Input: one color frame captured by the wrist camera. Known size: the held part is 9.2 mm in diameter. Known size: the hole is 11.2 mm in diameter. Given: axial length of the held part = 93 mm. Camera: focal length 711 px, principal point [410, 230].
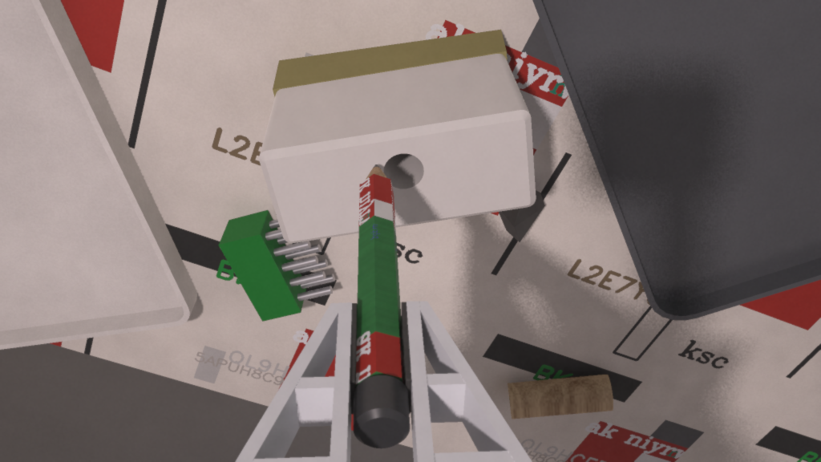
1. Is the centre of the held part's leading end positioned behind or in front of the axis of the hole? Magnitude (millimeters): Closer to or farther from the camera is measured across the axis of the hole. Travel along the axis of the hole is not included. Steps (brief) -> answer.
Leading end at [376, 165], hole at [403, 171]
Gap along the axis ≈ 2.3 mm
Pushed straight in, it lands at [376, 161]
Its miss has a component of 11.2 px toward the viewer
Scale that way ≈ 3.21 px/mm
Offset = 11.2 / 3.21 = 3.5 mm
So: In front, 3.5 mm
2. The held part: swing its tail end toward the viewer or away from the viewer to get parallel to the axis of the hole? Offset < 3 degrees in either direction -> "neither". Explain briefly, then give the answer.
If it were straight, the held part would be seen about 29° from end-on
It's seen about 27° from end-on
Its tail end leans 29 - 27 = 2° toward the viewer, so its leading end points away from the viewer
So: neither
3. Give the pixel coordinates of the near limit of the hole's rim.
[403, 153]
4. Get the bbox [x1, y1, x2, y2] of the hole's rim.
[383, 153, 423, 188]
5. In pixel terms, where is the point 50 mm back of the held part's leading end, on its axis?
[378, 274]
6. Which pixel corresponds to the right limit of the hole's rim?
[423, 170]
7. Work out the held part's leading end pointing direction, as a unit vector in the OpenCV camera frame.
[-0.05, -0.54, 0.84]
